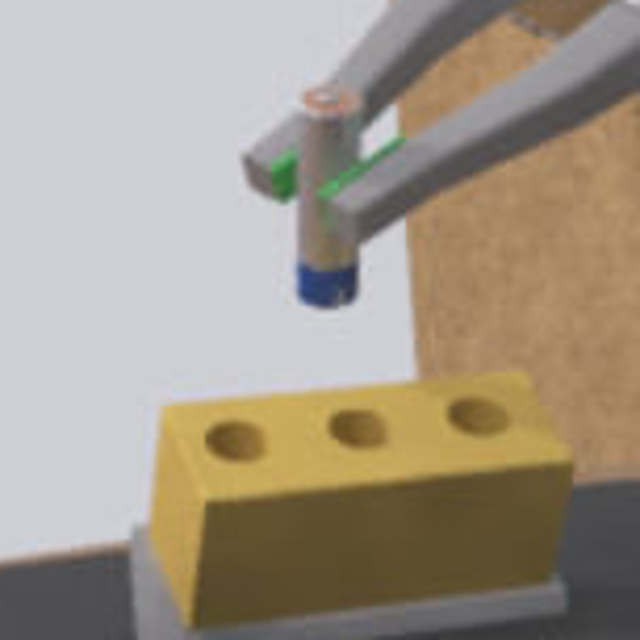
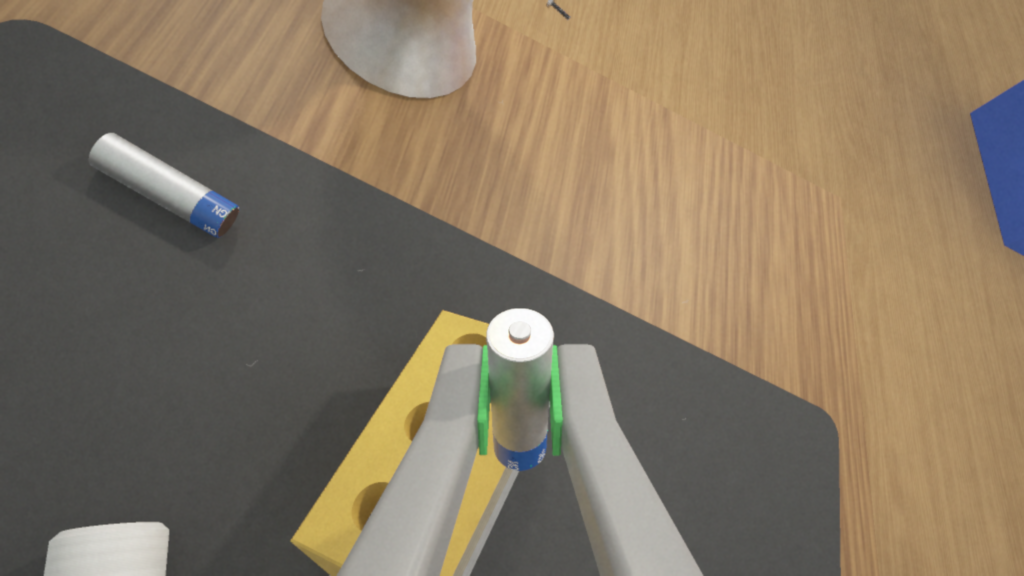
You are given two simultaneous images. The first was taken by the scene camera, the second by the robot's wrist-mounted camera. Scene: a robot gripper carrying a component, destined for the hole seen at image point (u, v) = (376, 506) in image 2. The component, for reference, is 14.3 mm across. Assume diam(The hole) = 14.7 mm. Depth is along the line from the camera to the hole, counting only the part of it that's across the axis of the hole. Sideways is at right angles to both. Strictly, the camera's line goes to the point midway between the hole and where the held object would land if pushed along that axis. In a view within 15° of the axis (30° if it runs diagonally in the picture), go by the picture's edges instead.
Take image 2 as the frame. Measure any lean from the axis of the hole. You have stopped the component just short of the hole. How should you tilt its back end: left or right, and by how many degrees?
Left, 7°
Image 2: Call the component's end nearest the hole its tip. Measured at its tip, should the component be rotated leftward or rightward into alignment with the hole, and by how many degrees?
Rightward, 7°
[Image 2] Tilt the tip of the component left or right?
Right
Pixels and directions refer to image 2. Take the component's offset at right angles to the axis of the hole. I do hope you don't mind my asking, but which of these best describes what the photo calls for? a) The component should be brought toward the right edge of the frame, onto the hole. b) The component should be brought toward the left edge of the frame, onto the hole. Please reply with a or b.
b
